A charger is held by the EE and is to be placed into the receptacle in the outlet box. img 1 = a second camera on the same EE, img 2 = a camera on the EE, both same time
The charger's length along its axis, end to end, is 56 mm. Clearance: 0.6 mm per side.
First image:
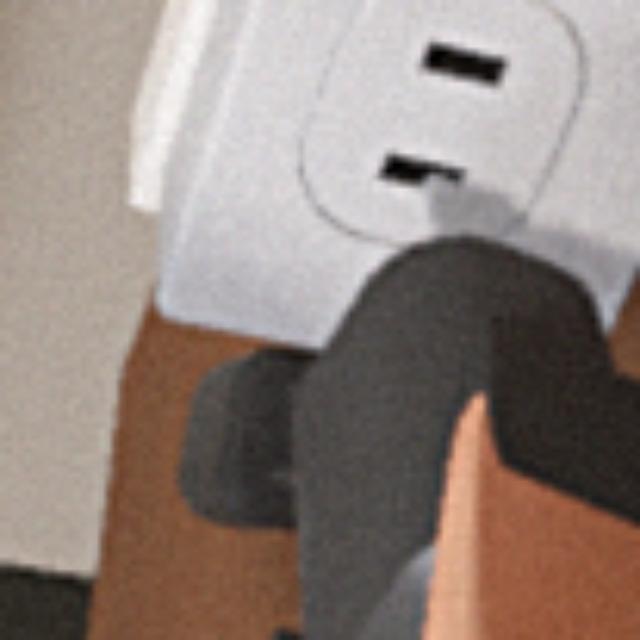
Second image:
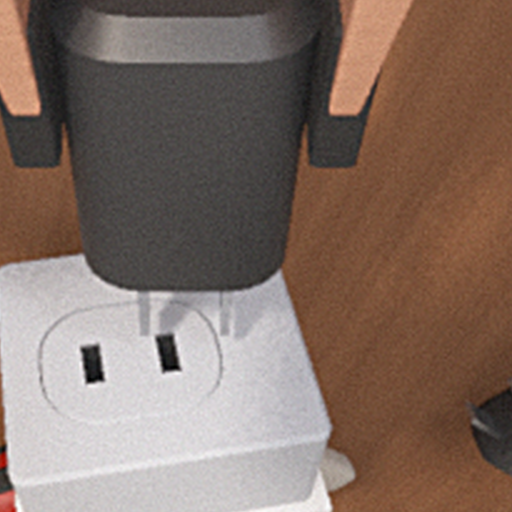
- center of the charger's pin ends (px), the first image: (424, 239)
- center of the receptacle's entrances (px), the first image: (442, 120)
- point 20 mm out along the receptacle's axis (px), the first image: (466, 244)
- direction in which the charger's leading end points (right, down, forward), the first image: [-0.11, -0.51, 0.86]
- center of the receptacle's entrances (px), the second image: (130, 357)
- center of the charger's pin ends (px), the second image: (184, 322)
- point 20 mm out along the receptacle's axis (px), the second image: (122, 275)
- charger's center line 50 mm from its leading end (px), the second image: (184, 30)
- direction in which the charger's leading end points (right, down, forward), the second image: [0.00, 0.53, 0.85]
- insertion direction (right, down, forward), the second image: [0.00, 0.53, 0.85]
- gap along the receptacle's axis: 6 mm
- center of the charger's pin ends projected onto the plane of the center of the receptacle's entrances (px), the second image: (184, 347)
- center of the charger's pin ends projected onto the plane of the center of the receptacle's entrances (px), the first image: (418, 200)
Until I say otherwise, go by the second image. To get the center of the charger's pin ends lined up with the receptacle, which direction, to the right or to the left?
left
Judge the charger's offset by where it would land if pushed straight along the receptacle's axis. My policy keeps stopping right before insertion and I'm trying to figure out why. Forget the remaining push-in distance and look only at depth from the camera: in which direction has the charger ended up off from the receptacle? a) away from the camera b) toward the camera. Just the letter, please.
a
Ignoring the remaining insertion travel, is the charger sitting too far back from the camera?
Yes.
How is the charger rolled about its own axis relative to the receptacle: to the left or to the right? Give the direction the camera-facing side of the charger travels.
left
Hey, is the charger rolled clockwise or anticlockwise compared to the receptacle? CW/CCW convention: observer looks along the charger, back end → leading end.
clockwise
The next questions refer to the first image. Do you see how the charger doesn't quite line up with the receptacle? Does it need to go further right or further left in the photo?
It needs to go further right.
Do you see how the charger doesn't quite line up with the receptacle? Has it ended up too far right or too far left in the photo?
It's ended up too far left.
